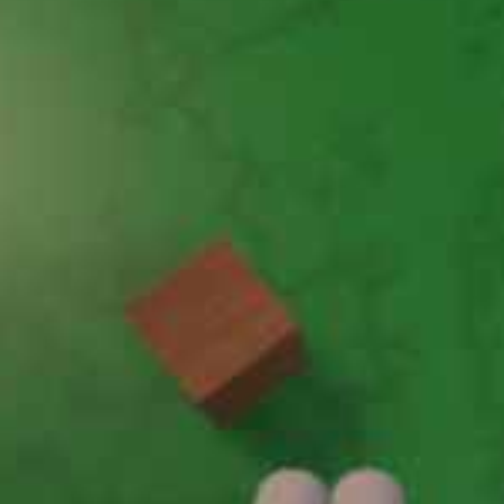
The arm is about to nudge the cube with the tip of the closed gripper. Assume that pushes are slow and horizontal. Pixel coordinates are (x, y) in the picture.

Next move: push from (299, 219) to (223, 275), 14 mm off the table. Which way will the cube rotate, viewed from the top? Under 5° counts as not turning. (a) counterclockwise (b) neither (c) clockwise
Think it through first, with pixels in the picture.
In the picture, it goes mostly left.
The center of mass is at (220, 336).
The push's line passes above the center of mass.
Pushing left, above the center of mass, turns it counterclockwise.
Answer: a
